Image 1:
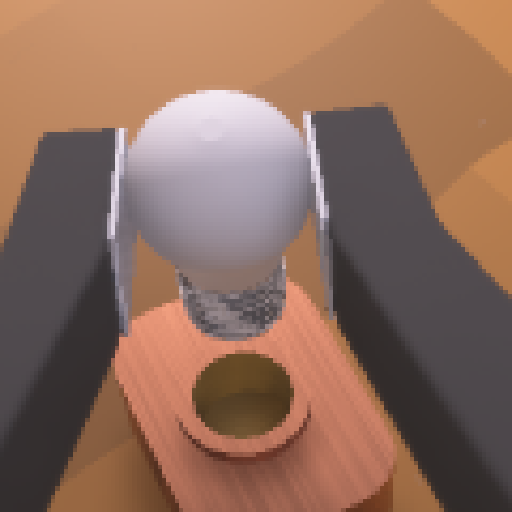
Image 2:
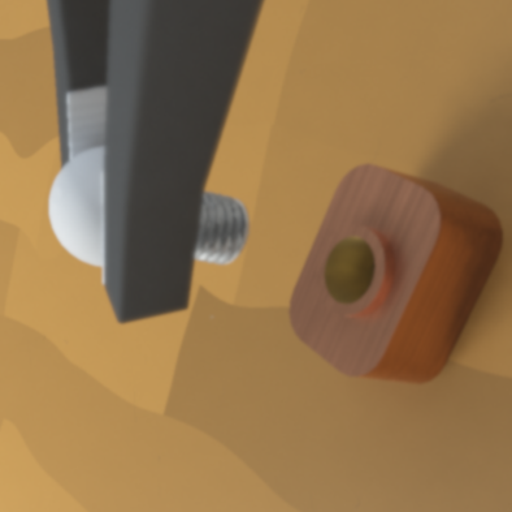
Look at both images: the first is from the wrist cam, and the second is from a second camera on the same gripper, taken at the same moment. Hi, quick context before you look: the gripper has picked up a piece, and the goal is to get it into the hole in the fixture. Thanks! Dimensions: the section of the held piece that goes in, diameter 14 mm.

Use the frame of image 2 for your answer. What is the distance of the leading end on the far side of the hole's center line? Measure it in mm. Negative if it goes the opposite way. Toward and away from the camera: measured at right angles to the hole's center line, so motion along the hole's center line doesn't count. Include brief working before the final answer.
Image 2: leading end at (229, 231), hole at (349, 270)
Image 1: leading end at (234, 299), hole at (242, 394)
Let g be the gap along the axis, d the offset away from image 2's camera, and s the offset downward in image 2
s ≈ -2.9 mm
In image 2 it looks 24.5 mm out along the axis: 0.71 g + 0.71 d + 0.01 s = 24.5
In image 1 it looks 0.7 mm across the axis (right is positive): 0.84 d - 0.55 s = 0.7
Solving: g = 35.6 mm, d = -1.1 mm
Final answer: -1.1
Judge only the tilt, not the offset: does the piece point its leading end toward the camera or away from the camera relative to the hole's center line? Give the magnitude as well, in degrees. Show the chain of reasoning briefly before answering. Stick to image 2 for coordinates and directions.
Leading end at (229, 231)
30 mm back along its center line: (103, 205)
If it were straight, that would be at (102, 204)
The difference has a component of 0.3 px toward the camera
At about 2.59 px/mm, that's 0.3 / 2.59 = 0.1 mm
Its tail end leans asin(0.1 / 30) = 0° that way
Final answer: 0 deg
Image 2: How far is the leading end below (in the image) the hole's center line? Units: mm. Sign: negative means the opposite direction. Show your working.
Leading end at (229, 231), hole at (349, 270)
Gap along the axis ≈ 35.6 mm
Pushed straight in, it lands at (355, 257)
Its miss has a component of 13.2 px up in the image
Scale that way ≈ 4.49 px/mm
Offset = 13.2 / 4.49 = 2.9 mm
Final answer: -2.9
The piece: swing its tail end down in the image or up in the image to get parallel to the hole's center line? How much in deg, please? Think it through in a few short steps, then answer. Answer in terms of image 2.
Leading end at (229, 231)
30 mm back along its center line: (103, 205)
If it were straight, that would be at (102, 204)
The difference has a component of 0.6 px down in the image
At about 5.39 px/mm, that's 0.6 / 5.39 = 0.1 mm
Its tail end leans asin(0.1 / 30) = 0° that way
Final answer: 0 deg
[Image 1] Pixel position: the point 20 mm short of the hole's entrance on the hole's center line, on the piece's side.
(234, 335)
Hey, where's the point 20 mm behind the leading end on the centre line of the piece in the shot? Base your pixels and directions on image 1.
(223, 221)
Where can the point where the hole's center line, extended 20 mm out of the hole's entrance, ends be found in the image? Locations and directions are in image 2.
(281, 256)
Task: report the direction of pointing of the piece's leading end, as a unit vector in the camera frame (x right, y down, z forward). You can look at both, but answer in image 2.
[0.86, 0.14, 0.50]
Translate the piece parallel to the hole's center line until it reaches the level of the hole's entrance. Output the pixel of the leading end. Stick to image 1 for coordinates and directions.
(249, 411)
